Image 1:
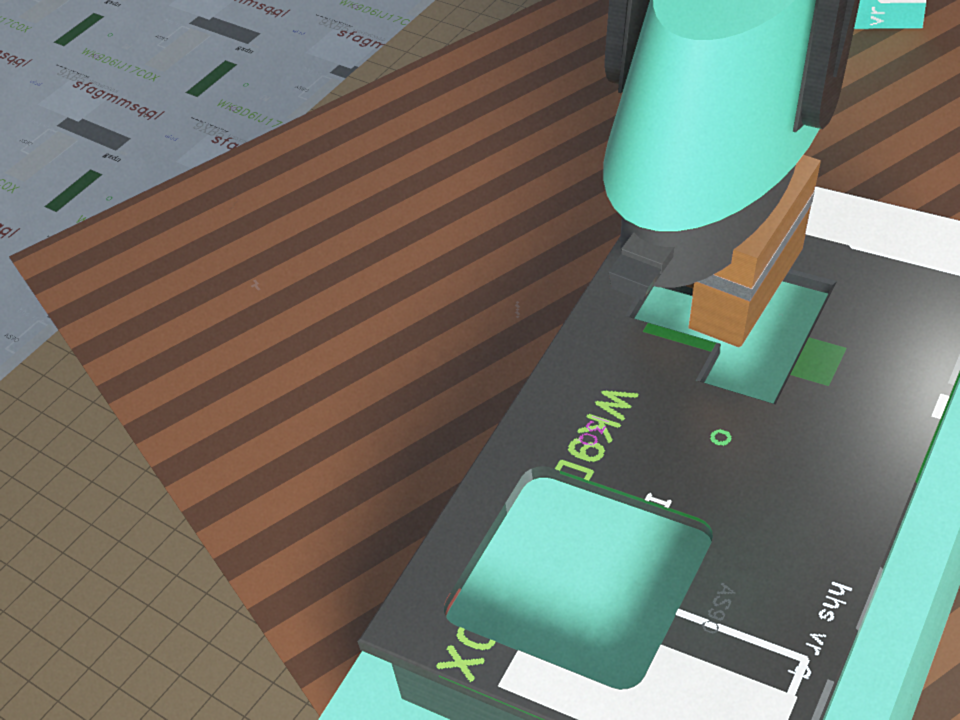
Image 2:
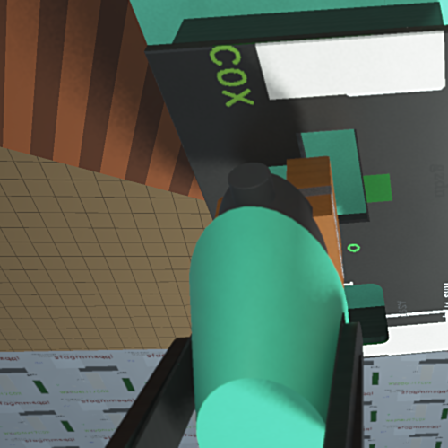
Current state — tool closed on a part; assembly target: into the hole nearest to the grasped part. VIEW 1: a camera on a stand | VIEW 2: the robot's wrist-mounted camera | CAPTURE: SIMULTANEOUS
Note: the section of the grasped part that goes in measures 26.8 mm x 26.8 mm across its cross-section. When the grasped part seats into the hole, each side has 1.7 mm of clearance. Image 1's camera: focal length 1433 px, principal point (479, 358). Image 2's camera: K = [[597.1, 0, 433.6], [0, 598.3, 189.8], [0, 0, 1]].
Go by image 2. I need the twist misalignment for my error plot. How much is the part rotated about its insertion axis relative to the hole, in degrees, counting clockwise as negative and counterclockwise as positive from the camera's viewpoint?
-2°
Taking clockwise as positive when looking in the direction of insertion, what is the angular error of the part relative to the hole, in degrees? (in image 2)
2°
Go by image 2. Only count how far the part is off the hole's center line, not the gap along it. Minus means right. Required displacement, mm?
-4.5 mm
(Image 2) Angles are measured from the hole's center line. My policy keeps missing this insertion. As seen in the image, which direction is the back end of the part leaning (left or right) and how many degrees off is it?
Right, 4 degrees
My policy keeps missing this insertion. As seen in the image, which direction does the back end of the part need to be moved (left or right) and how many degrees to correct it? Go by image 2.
Left, 4 degrees
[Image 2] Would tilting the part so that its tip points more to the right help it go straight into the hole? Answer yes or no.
yes
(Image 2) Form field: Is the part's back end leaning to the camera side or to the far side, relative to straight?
The back end leans 3° to the camera side.
